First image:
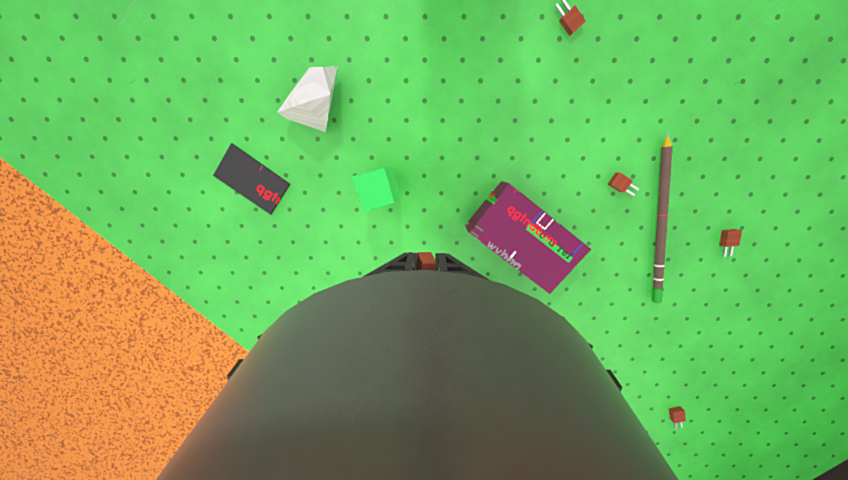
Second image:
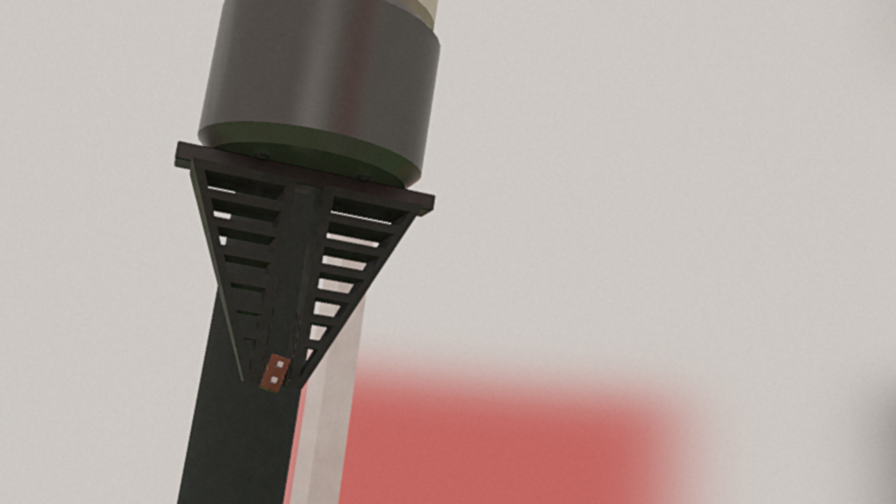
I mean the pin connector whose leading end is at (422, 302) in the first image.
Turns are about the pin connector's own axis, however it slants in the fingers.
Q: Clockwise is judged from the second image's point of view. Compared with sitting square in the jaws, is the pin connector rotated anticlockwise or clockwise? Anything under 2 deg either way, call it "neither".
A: clockwise

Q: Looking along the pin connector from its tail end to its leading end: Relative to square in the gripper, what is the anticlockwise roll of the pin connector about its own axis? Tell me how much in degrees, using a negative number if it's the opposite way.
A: +11

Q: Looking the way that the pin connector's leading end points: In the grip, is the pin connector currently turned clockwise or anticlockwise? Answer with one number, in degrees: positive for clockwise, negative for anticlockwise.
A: -11
